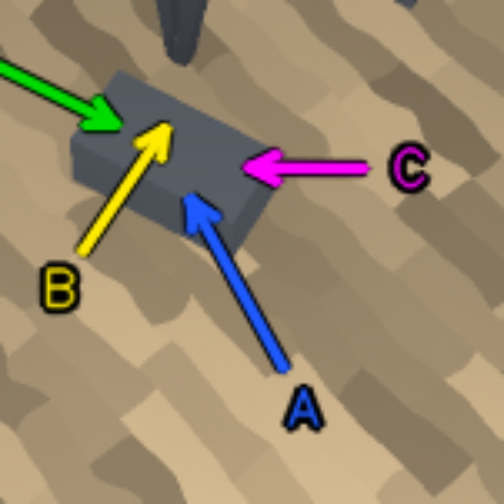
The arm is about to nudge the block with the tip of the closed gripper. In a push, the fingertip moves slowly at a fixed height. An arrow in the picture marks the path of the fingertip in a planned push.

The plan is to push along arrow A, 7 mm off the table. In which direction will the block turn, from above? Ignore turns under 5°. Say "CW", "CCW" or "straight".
CCW
